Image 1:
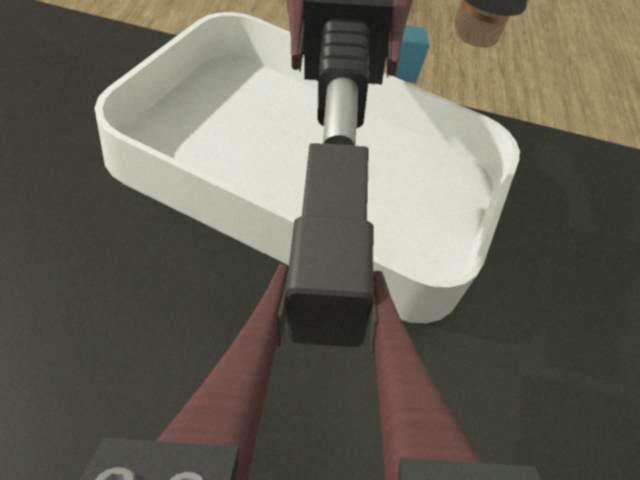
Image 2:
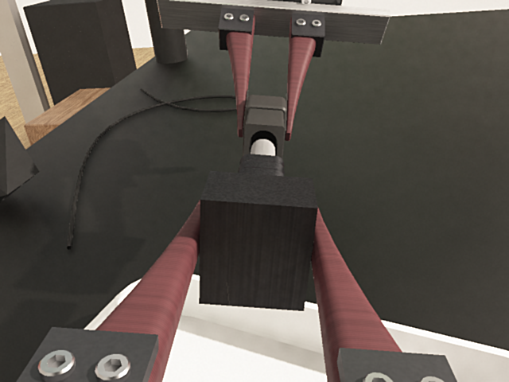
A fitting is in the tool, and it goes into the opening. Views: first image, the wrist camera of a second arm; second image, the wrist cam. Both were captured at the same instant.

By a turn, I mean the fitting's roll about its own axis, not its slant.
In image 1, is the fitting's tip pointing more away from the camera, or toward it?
toward
